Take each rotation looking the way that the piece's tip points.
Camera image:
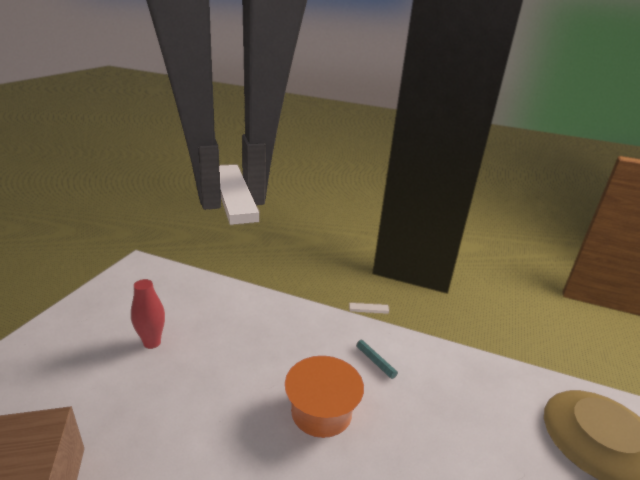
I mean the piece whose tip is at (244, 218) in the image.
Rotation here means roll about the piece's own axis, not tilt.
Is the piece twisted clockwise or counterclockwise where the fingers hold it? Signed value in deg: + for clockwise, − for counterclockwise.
0
